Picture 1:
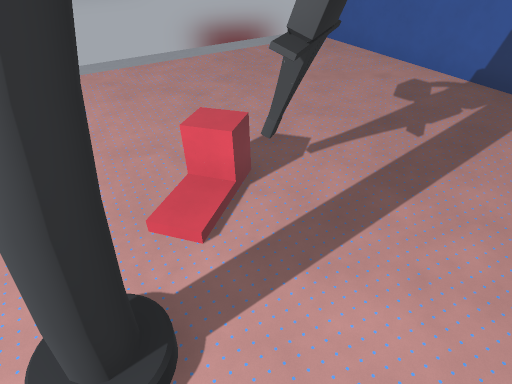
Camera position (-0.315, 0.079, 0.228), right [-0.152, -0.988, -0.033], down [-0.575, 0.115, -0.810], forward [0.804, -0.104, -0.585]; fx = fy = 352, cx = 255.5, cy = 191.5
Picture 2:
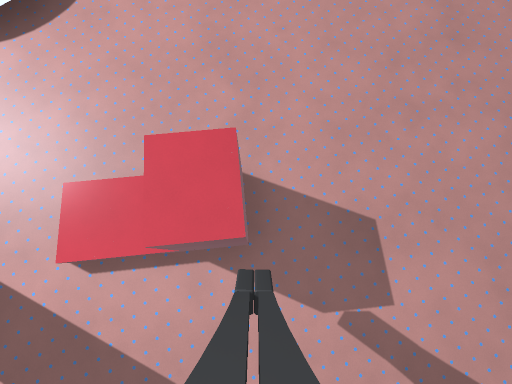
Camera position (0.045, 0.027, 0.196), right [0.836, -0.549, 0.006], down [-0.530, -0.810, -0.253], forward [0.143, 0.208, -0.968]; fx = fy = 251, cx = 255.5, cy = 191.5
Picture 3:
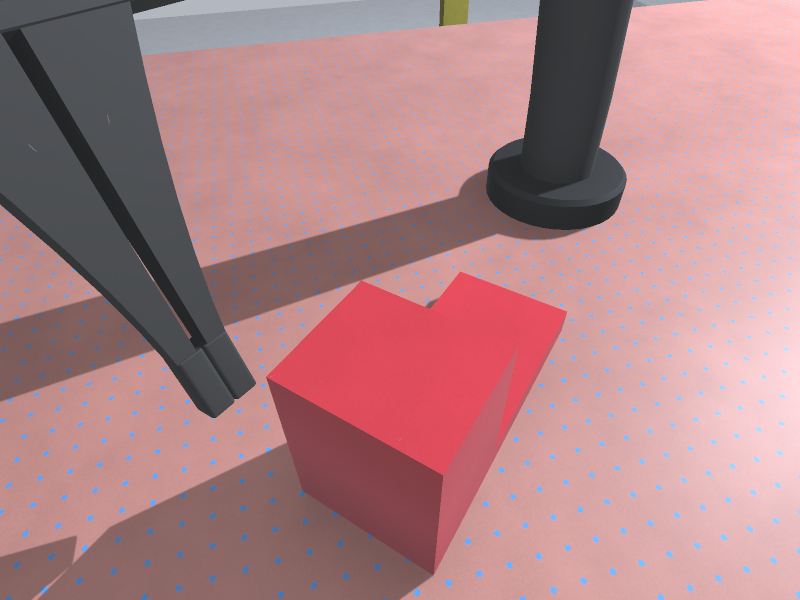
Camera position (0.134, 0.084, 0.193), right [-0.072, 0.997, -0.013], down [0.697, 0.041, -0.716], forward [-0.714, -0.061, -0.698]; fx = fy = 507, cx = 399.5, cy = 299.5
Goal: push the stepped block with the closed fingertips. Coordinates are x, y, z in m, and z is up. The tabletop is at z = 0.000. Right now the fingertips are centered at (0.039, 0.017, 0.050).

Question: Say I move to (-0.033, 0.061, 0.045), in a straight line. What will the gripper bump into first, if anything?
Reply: Nothing

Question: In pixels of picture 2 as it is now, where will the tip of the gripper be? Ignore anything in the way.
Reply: (104, 284)

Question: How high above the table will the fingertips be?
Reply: 0.045 m

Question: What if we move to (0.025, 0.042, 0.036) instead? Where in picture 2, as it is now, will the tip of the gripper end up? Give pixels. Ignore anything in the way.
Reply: (213, 255)

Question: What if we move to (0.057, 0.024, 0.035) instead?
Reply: (272, 250)
